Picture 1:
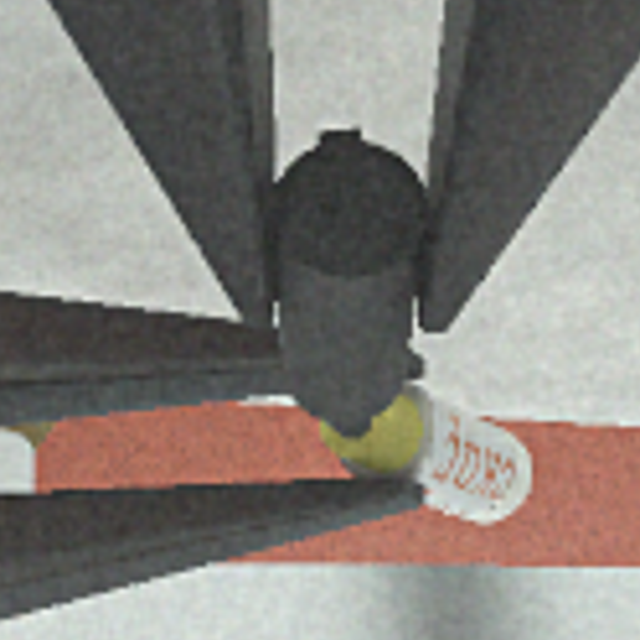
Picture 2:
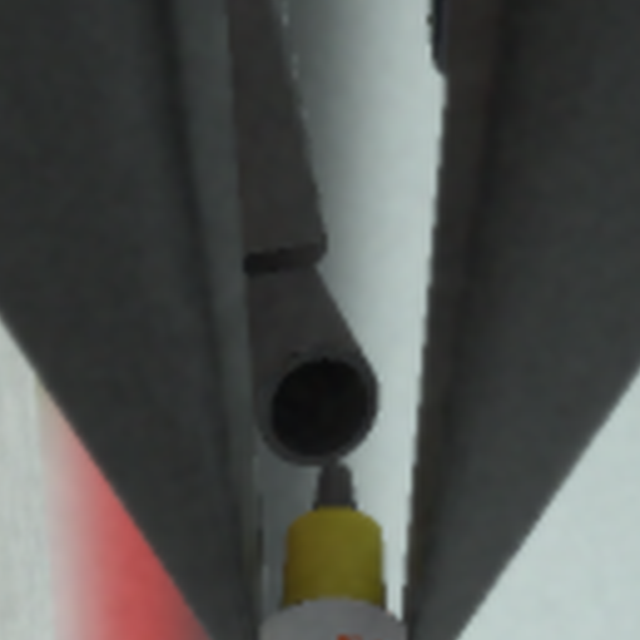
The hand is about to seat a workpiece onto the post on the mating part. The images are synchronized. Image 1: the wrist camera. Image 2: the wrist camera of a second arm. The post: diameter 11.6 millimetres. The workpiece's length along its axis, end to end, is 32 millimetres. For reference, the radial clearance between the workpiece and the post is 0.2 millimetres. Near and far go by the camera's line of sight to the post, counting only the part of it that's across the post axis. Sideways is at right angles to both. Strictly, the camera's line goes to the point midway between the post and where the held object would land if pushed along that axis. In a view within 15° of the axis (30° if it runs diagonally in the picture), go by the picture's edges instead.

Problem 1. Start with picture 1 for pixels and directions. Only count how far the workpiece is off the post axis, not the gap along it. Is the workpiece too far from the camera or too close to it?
Too close to the camera, by 6.3 mm.
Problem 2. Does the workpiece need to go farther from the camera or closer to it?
Farther from the camera, by 6.3 mm.
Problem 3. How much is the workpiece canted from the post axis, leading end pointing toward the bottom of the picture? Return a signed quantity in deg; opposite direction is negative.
25
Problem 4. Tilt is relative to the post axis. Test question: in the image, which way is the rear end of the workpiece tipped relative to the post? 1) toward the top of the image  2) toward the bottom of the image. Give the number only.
1
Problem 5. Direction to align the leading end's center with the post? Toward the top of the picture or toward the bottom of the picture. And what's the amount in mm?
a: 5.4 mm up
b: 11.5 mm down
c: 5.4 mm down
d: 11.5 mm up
c
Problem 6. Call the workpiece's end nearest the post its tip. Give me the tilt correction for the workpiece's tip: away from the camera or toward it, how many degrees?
Toward the camera, 16°
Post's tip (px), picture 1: [330, 409]
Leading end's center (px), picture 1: [344, 367]
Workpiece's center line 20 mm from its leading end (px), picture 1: [347, 274]
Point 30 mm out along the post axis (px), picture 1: [217, 361]
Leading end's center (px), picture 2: [319, 409]
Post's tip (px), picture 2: [335, 471]
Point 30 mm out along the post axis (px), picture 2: [337, 236]
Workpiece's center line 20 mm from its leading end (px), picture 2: [280, 328]
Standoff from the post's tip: 13.6 mm
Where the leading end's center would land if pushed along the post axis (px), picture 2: [318, 513]
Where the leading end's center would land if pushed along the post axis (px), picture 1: [386, 388]
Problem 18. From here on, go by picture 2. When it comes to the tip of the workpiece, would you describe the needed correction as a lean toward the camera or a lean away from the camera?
Away
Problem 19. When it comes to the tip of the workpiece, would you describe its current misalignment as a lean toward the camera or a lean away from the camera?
Toward
